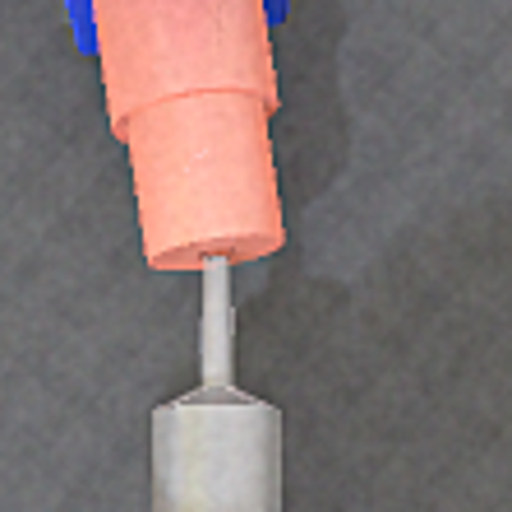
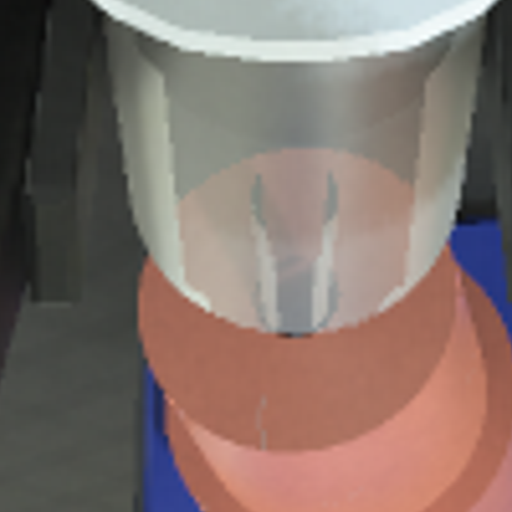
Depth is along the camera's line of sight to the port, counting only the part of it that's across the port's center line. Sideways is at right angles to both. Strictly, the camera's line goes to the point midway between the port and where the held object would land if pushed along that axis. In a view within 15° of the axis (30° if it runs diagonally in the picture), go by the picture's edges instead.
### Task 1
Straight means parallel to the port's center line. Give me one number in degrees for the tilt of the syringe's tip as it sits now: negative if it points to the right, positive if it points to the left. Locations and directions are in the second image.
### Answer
+8°

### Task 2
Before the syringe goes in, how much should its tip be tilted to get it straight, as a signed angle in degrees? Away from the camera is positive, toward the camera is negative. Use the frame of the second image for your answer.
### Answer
-4°

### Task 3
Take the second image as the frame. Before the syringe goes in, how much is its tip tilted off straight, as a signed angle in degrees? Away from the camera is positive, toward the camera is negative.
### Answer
+4°

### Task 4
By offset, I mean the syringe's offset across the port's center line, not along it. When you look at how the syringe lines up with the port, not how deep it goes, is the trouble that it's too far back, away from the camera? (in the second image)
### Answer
No

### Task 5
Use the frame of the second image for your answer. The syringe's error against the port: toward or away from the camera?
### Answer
Toward

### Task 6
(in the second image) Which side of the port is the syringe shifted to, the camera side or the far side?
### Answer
The camera side, 1 mm.
